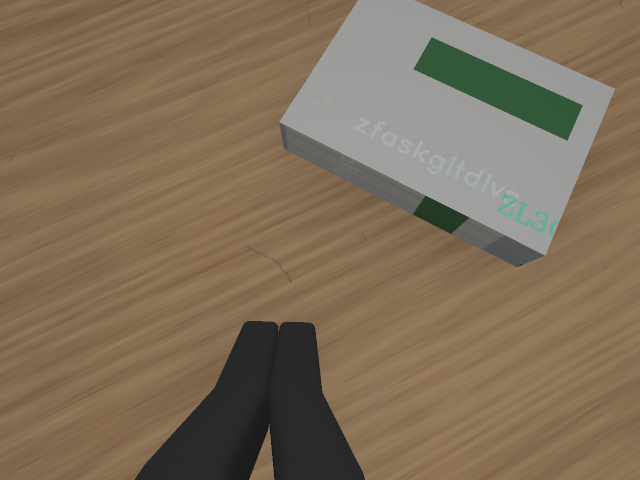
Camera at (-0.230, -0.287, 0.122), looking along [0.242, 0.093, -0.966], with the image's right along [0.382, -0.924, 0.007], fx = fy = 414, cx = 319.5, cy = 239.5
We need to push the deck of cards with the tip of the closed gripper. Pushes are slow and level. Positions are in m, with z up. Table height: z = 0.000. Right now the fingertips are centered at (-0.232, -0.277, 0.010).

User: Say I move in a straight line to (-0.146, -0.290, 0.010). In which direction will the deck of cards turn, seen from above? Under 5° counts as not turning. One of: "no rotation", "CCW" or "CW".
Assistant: CW
